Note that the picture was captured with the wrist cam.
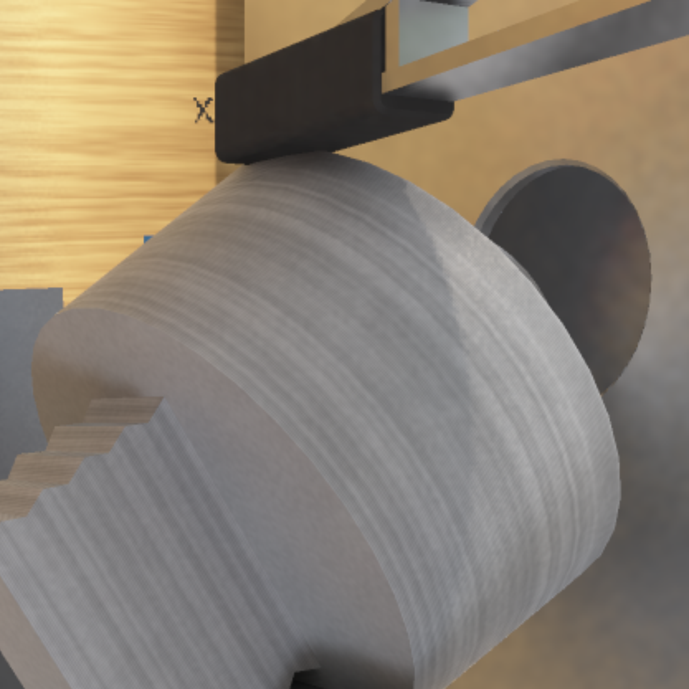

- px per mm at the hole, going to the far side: 6.4

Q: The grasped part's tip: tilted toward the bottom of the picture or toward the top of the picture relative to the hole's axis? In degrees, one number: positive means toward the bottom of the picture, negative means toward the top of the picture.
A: -33

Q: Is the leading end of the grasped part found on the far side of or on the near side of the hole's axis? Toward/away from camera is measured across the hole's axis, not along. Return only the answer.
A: far side

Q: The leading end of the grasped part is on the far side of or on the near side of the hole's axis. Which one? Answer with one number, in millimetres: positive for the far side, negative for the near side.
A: 2.3
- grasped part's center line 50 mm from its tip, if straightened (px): (88, 292)
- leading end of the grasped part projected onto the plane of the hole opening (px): (530, 309)
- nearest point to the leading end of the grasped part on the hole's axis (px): (491, 287)
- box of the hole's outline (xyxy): [461, 164, 645, 412]
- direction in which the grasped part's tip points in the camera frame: [0.76, -0.56, 0.34]

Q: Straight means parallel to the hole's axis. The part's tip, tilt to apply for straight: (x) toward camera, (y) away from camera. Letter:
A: x

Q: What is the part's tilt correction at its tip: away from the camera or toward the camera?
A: The tip needs 5° toward the camera.
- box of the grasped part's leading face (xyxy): [401, 226, 556, 385]
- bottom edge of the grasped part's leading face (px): (506, 385)
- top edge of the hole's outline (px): (556, 164)
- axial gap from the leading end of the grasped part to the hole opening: 8.2 mm
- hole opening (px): (546, 289)
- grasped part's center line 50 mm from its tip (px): (164, 563)
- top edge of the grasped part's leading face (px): (443, 226)
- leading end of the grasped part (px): (475, 307)
